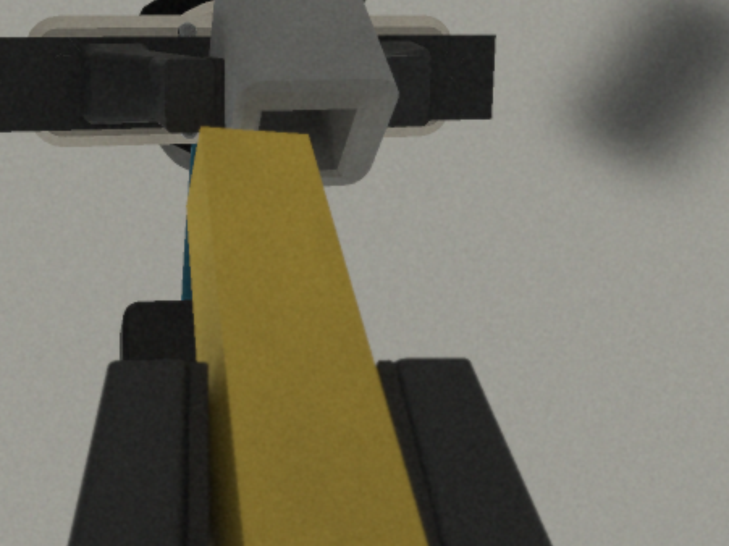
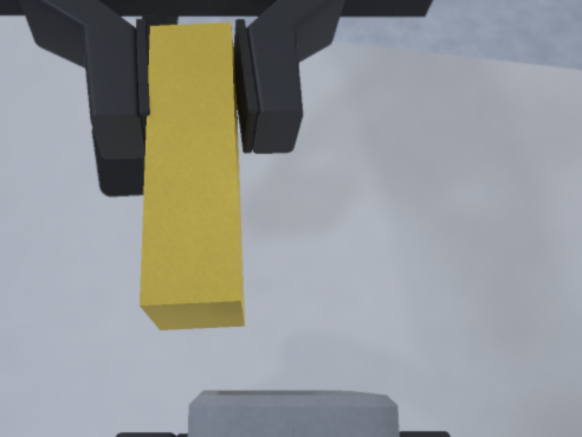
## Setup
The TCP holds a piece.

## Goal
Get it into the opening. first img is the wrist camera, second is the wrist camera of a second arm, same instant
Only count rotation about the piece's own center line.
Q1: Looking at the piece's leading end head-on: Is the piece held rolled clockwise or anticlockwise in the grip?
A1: Anticlockwise
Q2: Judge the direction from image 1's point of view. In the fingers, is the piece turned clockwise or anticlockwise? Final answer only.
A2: Clockwise
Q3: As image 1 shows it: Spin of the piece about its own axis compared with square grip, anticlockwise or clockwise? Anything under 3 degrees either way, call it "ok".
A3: Clockwise
